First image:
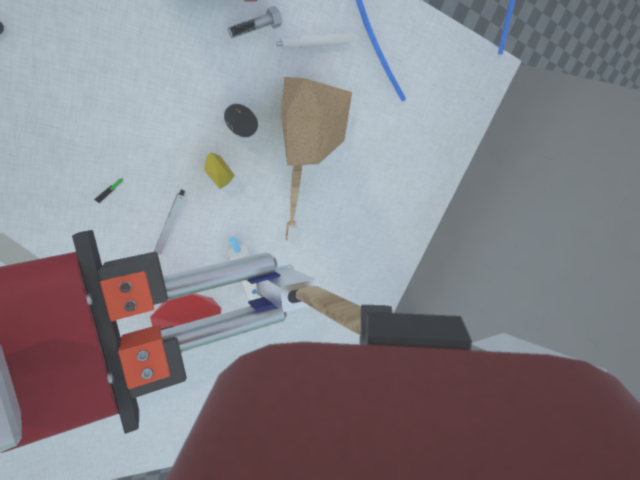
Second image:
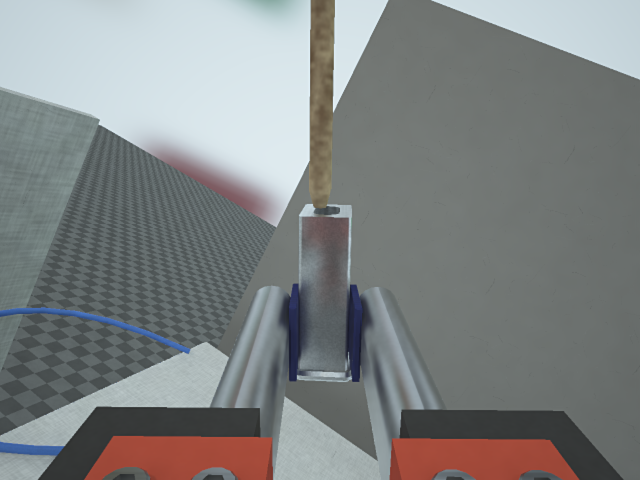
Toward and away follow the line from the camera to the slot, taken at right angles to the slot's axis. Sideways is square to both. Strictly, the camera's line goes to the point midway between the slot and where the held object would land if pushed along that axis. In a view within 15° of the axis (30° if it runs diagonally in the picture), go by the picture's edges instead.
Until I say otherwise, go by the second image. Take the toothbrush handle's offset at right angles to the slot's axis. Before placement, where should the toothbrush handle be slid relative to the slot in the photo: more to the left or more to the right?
It should be slid more to the right.

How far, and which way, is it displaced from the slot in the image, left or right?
1.6 mm left

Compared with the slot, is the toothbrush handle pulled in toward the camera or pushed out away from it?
Pushed out

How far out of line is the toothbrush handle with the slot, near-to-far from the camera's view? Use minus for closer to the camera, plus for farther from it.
+1.9 mm

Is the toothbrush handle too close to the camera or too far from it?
Too far
